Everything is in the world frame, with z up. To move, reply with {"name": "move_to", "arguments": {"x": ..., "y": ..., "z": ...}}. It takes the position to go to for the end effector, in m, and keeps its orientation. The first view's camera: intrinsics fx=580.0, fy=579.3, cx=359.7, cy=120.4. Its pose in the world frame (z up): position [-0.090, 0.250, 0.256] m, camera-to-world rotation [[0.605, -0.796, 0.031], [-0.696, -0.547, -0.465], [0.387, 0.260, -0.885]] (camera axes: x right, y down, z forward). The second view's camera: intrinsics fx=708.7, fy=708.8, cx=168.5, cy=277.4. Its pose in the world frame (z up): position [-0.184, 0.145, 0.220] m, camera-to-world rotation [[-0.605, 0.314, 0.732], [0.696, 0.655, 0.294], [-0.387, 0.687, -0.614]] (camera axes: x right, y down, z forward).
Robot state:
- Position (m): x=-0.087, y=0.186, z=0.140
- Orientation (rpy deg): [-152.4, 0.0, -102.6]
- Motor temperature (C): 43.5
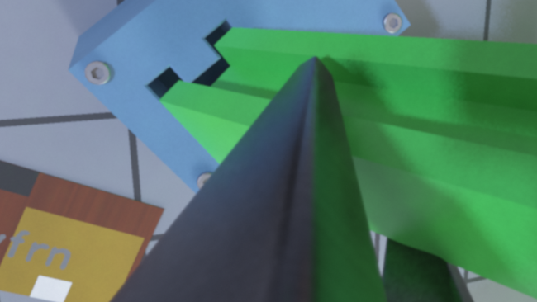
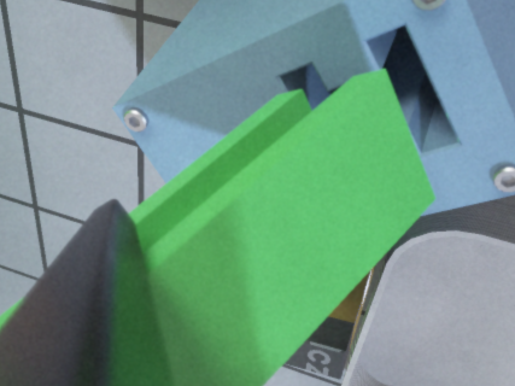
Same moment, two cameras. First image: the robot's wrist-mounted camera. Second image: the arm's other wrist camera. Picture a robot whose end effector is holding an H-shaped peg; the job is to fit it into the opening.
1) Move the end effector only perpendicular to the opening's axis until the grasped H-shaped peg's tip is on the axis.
{"name": "move_to", "arguments": {"x": -0.087, "y": 0.186, "z": 0.140}}
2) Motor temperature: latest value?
43.5 C
